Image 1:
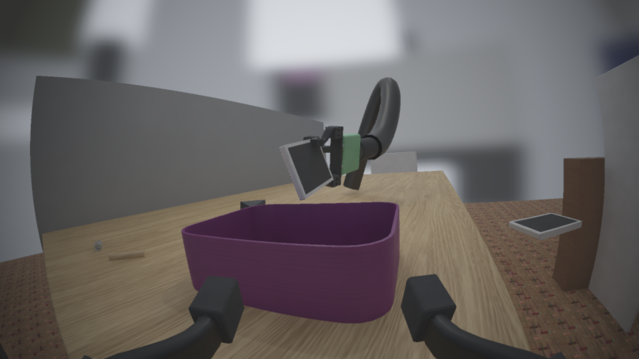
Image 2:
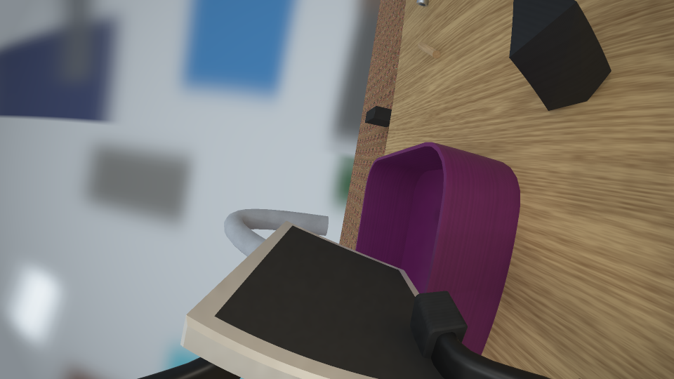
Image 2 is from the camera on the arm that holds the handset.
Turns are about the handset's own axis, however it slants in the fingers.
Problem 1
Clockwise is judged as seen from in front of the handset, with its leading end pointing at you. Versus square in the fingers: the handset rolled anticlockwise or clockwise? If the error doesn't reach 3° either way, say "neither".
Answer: anticlockwise

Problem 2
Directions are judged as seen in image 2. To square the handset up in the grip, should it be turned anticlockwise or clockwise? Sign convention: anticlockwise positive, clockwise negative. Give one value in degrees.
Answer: 24

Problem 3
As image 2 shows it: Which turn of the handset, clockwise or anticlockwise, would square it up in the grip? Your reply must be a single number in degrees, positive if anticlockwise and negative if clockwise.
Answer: 24
